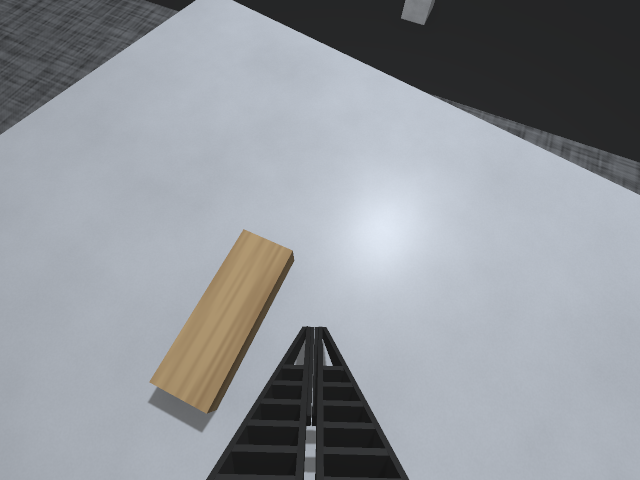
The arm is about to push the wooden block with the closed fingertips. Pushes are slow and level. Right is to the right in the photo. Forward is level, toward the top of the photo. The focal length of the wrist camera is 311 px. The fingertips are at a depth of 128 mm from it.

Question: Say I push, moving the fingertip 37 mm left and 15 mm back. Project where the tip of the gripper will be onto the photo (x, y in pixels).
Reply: (218, 369)

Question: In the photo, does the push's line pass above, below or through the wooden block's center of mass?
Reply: Below it

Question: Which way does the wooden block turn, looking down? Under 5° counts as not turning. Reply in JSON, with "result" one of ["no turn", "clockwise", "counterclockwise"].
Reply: {"result": "clockwise"}
